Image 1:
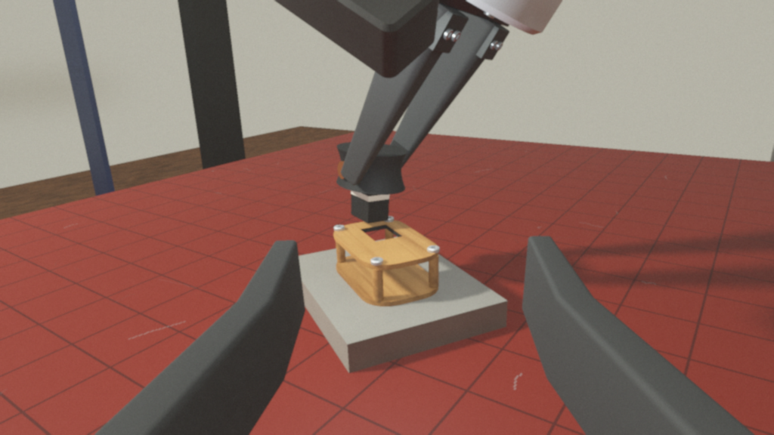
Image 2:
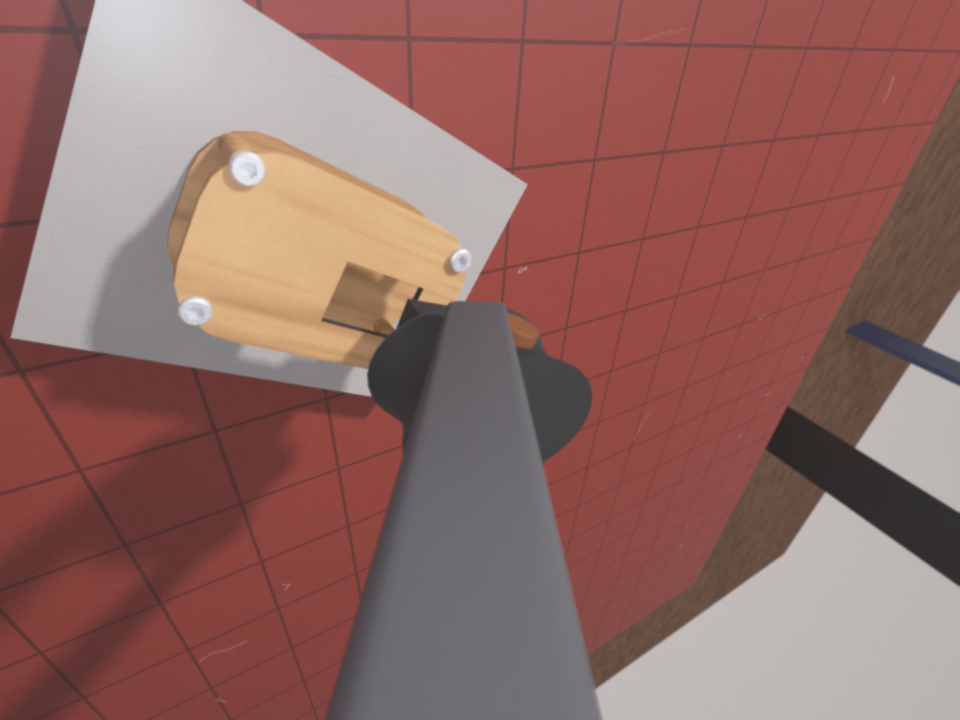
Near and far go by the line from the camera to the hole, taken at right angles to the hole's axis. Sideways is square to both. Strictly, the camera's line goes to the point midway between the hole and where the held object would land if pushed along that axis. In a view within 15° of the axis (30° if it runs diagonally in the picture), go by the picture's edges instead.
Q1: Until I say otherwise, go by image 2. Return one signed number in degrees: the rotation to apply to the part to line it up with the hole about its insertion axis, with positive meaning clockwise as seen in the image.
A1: 8.3
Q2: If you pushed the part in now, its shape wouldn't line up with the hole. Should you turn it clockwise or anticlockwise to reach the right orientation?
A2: Turn it clockwise.
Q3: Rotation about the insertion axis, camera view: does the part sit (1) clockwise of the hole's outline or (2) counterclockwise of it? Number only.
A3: 2
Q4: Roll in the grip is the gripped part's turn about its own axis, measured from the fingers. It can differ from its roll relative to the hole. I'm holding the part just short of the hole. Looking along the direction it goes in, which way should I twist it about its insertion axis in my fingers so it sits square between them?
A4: Counterclockwise
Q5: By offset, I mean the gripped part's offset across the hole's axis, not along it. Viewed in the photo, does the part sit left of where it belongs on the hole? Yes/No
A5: No
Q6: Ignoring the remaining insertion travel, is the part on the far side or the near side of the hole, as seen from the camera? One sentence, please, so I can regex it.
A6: It is on the far side.
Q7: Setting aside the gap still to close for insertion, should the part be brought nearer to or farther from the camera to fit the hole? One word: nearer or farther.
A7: nearer
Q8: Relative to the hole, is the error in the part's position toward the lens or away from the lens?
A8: Away from the lens
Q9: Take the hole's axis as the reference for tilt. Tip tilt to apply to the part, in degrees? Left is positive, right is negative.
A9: +3.8°
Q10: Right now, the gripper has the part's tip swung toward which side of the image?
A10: Right
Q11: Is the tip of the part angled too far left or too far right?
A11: Too far right
